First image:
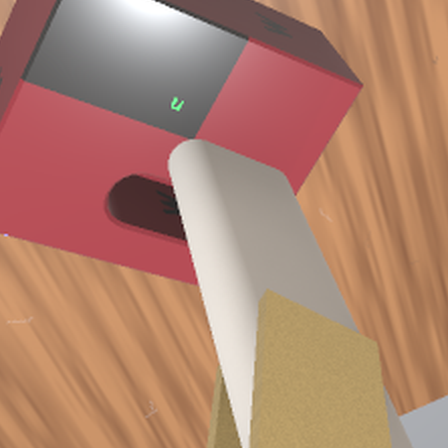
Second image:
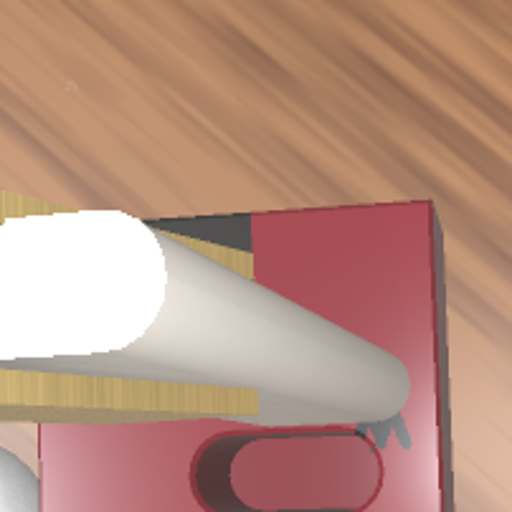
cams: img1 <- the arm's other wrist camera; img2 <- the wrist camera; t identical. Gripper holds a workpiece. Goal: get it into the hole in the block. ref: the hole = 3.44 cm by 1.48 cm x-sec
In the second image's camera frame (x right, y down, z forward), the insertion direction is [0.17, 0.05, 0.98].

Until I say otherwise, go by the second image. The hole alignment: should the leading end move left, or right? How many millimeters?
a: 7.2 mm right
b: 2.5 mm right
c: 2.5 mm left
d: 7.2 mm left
d
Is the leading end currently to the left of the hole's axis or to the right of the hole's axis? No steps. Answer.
right
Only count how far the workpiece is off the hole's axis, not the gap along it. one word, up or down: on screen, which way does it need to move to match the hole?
down
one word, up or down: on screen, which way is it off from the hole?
up
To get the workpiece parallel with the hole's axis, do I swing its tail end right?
yes
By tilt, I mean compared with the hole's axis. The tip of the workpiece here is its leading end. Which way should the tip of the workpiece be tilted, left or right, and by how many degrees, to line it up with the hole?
Left, 6 degrees
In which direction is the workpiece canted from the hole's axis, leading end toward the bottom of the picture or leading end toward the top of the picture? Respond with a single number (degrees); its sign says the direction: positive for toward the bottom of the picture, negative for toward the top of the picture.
1
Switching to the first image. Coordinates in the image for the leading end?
[229, 176]
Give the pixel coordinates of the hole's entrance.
[173, 212]
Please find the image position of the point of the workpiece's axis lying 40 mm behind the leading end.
[262, 265]
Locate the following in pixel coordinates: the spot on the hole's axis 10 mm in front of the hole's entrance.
[182, 235]
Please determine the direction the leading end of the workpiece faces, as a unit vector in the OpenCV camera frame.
[-0.23, -0.52, 0.82]
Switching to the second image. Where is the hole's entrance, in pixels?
[285, 473]
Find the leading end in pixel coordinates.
[322, 388]
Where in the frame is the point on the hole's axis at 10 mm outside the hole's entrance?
[274, 474]
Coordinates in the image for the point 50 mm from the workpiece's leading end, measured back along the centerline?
[232, 360]
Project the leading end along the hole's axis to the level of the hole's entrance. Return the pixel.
[323, 389]
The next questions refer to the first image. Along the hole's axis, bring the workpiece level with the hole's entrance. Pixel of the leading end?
[228, 172]
